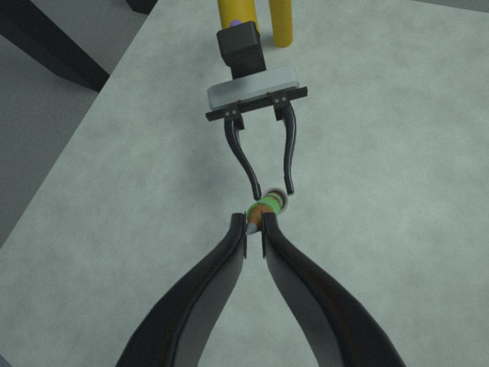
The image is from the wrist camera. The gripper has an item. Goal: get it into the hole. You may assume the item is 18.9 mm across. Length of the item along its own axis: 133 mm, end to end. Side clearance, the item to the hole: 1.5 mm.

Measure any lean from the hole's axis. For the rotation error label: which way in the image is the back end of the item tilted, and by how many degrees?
Left, 3°
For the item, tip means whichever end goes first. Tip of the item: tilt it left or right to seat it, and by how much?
Left by 3°
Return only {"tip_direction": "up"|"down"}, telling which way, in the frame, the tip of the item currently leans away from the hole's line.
{"tip_direction": "up"}
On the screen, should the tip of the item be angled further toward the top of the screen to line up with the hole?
No
